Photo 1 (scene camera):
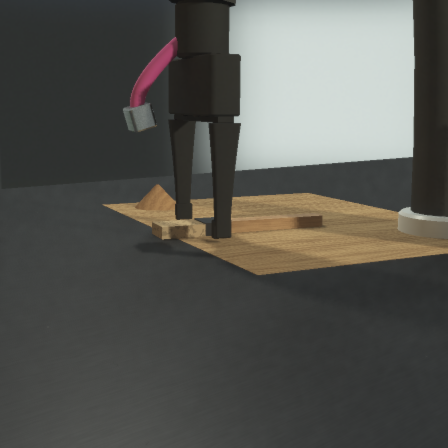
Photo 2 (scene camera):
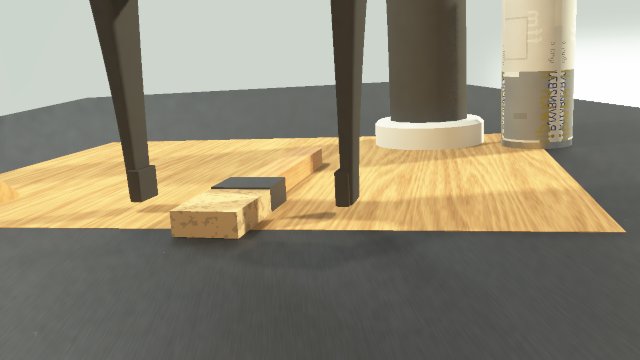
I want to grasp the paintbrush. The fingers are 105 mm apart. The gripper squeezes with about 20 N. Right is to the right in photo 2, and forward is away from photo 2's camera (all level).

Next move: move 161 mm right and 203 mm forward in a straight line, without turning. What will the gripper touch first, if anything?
The paintbrush
